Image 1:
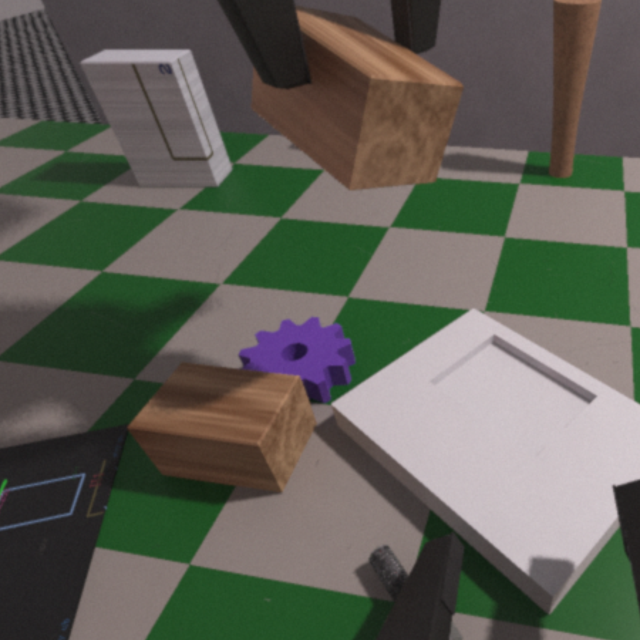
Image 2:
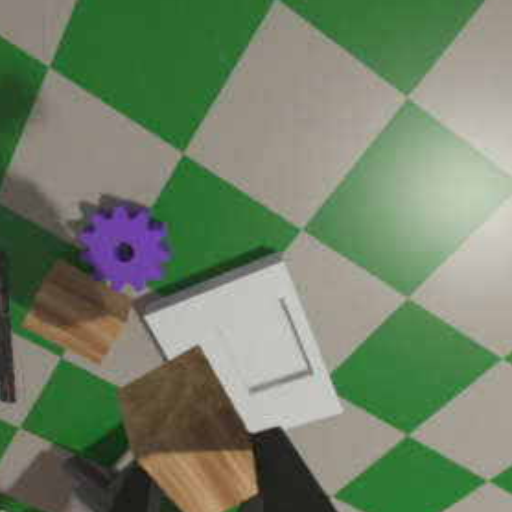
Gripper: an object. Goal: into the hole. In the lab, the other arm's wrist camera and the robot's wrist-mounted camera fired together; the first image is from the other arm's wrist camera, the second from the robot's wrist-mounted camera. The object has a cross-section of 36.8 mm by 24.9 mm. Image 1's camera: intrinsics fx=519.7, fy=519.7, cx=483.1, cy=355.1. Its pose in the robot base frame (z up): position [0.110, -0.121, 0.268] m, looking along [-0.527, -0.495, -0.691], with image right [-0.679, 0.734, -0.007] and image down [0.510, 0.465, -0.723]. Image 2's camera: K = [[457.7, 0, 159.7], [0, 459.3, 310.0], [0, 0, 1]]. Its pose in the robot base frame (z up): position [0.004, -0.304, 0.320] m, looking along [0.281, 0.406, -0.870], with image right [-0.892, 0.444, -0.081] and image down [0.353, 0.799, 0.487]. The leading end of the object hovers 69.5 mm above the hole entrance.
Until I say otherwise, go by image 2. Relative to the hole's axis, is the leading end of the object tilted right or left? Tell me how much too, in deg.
18.9° left
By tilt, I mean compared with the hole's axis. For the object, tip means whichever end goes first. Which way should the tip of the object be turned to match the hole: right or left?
Right
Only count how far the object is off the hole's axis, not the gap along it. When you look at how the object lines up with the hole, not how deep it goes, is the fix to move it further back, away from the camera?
Yes
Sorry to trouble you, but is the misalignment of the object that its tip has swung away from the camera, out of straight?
No
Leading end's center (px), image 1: (344, 147)
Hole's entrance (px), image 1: (512, 388)
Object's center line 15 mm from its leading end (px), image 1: (356, 80)
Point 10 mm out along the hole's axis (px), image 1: (513, 365)
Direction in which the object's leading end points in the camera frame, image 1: [-0.33, 0.72, 0.61]
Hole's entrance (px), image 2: (265, 349)
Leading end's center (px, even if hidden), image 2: (184, 406)
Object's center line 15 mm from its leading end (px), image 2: (201, 447)
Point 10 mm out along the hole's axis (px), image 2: (268, 362)
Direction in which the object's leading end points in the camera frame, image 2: [-0.26, -0.52, 0.81]
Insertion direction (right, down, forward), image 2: [0.08, -0.49, 0.87]
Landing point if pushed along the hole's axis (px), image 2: (190, 294)
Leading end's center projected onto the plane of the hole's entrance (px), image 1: (385, 362)
